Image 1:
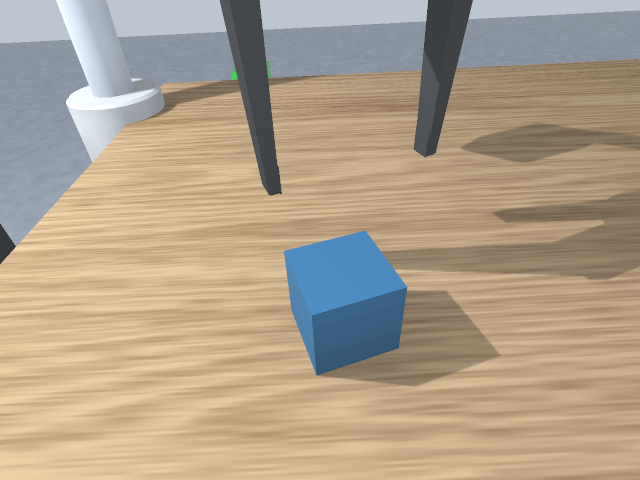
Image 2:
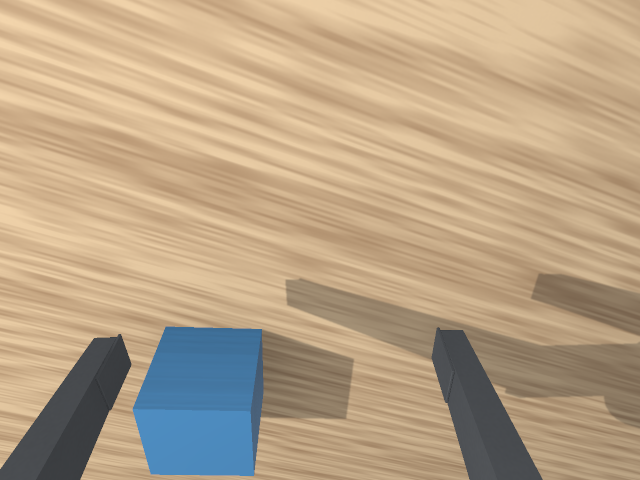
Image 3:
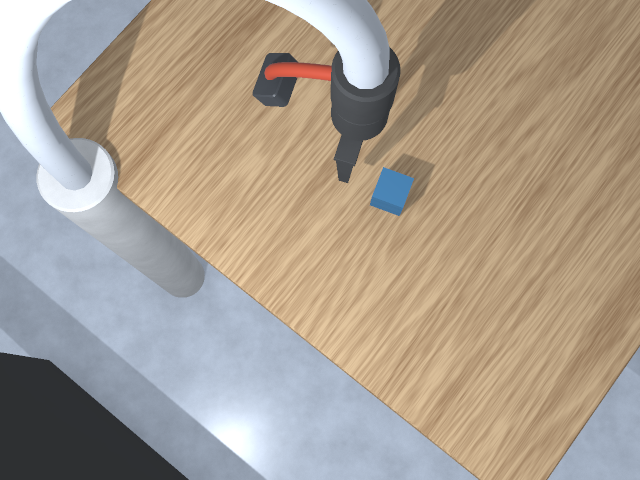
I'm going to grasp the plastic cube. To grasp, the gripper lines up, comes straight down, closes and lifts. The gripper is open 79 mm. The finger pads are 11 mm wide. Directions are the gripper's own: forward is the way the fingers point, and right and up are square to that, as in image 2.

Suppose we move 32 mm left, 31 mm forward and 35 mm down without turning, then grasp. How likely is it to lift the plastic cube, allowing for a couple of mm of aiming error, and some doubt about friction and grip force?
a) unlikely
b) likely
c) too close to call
b

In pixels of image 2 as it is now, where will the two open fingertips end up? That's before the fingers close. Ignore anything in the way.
(93, 357) and (313, 352)
